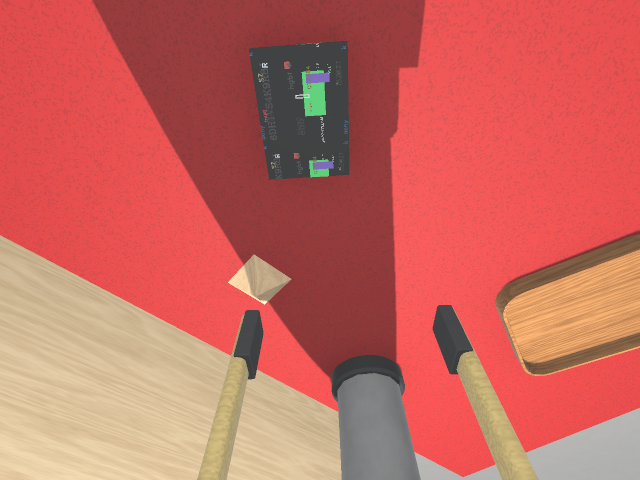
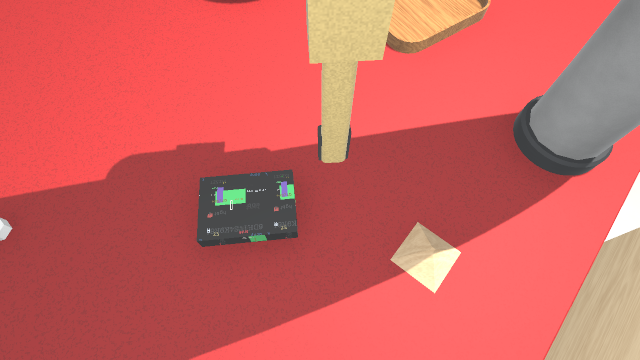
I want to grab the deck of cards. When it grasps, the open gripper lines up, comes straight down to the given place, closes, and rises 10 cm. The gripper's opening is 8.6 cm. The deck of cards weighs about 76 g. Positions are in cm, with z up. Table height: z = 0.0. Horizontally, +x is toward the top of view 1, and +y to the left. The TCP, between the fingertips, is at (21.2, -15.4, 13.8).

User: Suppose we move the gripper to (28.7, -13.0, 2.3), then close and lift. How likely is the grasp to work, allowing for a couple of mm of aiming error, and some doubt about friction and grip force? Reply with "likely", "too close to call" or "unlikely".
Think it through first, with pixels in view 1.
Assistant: Open fingertips: (241, 116) and (368, 111)
Their height above the table: 2.3 cm
Way in: clear.
Between the pads: nothing. They close 0.5 cm short of it.
Answer: unlikely
